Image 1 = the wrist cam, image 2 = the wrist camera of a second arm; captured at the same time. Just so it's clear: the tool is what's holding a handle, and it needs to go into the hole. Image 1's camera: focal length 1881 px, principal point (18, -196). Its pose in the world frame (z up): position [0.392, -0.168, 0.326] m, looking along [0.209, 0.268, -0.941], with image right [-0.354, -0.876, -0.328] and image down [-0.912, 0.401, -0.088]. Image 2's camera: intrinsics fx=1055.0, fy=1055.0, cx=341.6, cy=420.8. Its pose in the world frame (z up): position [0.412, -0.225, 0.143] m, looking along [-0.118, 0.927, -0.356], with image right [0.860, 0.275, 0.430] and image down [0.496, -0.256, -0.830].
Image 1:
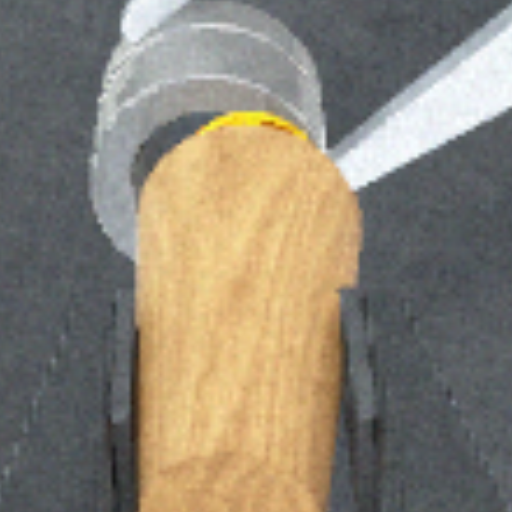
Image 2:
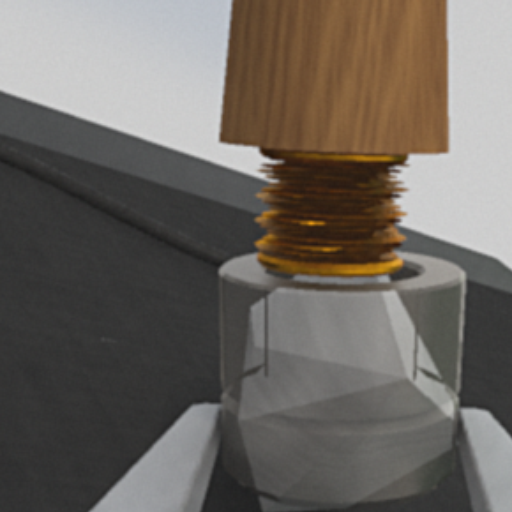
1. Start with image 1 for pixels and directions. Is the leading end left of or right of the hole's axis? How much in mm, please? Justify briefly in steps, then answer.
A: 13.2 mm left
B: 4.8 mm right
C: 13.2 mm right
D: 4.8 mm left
Leading end at (252, 172), hole at (209, 185)
Gap along the axis ≈ 1.1 mm
Pushed straight in, it lands at (252, 167)
Its miss has a component of 42.9 px right
Scale that way ≈ 8.94 px/mm
Offset = 42.9 / 8.94 = 4.8 mm
Final answer: B
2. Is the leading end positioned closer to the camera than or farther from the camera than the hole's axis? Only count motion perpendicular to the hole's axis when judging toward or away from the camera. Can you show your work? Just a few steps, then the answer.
Image 1: leading end at (252, 172), hole at (209, 185)
Image 2: leading end at (329, 266), hole at (342, 267)
Let g be the gap along the axis, d the offset away from image 1's camera, and s the offset to the right in image 1
s ≈ 4.8 mm
In image 1 it looks -1.7 mm out along the axis: 0.47 g + 0.88 d - 0.02 s = -1.7
In image 2 it looks 0.1 mm out along the axis: 0.98 g + 0.12 d - 0.13 s = 0.1
Solving: g = 1.0 mm, d = -2.4 mm
Final answer: closer
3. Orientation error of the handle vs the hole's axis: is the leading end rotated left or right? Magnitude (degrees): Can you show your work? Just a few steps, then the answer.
Leading end at (252, 172)
50 mm back along its center line: (235, 441)
If it were straight, that would be at (258, 443)
The difference has a component of 22.9 px left
At about 11.66 px/mm, that's 22.9 / 11.66 = 2.0 mm
Its tail end leans asin(2.0 / 50) = 2° that way, so its leading end points right
Final answer: 2 degrees right
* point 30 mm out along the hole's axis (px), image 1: (205, 331)
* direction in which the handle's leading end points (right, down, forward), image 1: [0.15, -0.28, 0.95]
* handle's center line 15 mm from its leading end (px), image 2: (335, 118)
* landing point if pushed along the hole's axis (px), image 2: (329, 276)
